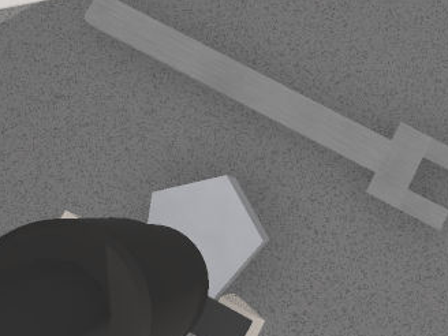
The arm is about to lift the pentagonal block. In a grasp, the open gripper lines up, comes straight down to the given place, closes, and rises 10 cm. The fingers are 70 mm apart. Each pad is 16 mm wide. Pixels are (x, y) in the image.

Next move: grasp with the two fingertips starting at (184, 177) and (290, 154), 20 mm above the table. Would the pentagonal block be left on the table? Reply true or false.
true
